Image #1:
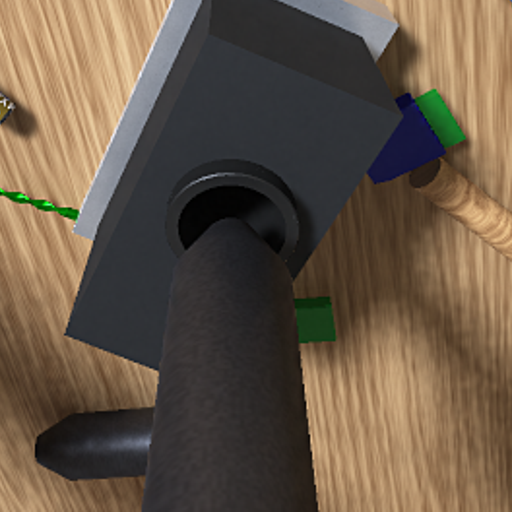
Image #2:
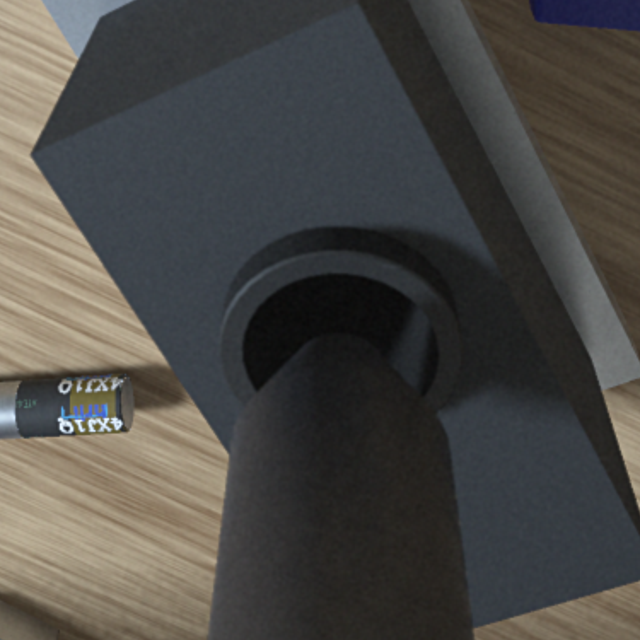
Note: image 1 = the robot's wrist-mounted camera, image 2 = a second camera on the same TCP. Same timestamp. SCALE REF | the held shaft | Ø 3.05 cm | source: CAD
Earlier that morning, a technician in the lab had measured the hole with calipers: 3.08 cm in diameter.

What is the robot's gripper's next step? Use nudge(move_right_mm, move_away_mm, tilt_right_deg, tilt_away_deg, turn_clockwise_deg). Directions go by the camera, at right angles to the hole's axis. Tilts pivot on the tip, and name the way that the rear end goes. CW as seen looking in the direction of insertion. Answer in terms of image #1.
nudge(0.0, 0.1, 0, 0, 0)

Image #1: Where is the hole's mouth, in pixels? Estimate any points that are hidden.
(231, 230)

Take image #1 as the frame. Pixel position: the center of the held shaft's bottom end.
(231, 238)

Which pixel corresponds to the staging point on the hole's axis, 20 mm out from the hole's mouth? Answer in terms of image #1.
(231, 280)

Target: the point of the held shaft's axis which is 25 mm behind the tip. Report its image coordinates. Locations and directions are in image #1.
(231, 305)

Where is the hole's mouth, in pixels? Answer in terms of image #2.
(339, 355)

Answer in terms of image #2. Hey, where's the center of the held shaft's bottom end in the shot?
(339, 370)

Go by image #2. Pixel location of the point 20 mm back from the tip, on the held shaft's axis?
(339, 464)

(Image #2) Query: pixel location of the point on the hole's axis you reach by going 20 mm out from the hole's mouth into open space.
(339, 446)

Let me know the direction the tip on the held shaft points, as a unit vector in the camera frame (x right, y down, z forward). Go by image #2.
[0.10, -0.40, 0.91]

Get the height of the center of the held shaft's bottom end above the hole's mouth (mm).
3.6

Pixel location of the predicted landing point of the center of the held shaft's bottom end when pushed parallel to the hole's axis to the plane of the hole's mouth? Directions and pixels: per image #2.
(339, 355)

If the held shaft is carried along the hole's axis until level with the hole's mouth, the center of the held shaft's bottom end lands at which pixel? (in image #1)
(231, 230)
